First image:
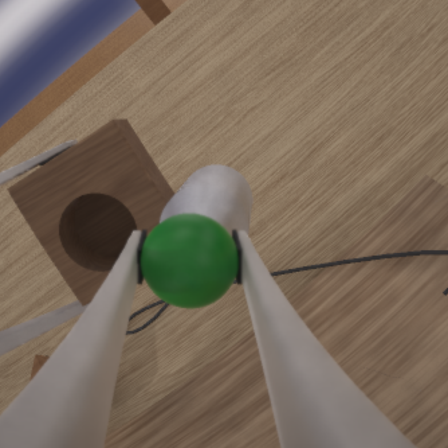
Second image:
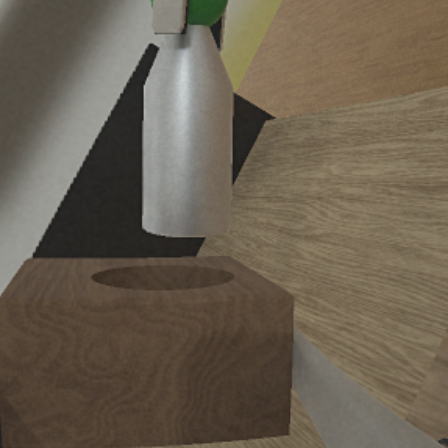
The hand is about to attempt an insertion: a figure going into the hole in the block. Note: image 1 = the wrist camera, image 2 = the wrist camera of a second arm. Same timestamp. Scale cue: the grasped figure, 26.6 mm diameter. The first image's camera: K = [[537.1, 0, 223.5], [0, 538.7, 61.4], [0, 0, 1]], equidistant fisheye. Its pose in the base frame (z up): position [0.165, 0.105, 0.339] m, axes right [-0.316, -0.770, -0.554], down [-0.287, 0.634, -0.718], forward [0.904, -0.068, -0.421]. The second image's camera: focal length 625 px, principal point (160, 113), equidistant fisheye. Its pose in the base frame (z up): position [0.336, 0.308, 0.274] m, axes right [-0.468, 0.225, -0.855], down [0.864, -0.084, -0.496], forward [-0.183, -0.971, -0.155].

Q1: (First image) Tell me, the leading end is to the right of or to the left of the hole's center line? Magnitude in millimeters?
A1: right, 46.9 mm

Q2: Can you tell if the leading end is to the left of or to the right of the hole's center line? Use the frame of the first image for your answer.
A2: right

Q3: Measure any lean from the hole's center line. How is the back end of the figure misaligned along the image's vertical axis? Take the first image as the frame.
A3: Tilted down

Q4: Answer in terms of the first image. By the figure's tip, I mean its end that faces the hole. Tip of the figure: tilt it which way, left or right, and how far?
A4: 5.1° to the left

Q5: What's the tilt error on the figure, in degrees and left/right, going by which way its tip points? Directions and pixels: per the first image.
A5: 5.1° right

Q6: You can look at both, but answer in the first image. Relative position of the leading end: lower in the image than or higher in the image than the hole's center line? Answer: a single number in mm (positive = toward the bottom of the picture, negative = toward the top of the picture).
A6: -15.3

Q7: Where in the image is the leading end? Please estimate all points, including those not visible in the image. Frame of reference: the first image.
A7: (217, 199)

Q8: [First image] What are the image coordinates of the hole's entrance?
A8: (97, 232)

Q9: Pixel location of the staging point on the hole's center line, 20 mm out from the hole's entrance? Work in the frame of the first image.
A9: (85, 244)

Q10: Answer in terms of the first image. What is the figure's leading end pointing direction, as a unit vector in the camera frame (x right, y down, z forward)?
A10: [0.08, 0.04, 1.00]

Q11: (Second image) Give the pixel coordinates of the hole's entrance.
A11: (162, 276)

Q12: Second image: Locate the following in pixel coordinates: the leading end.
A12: (186, 228)

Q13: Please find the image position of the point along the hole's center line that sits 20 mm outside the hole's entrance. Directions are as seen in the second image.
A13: (162, 187)

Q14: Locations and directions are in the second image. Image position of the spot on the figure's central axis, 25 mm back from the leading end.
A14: (187, 145)

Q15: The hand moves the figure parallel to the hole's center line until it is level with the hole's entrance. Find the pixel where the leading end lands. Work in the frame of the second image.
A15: (186, 248)

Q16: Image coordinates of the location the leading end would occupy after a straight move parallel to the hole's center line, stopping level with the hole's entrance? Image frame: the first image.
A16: (217, 197)

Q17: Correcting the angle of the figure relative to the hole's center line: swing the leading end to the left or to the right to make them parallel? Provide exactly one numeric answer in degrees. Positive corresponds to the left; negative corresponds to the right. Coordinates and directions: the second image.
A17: -1.1
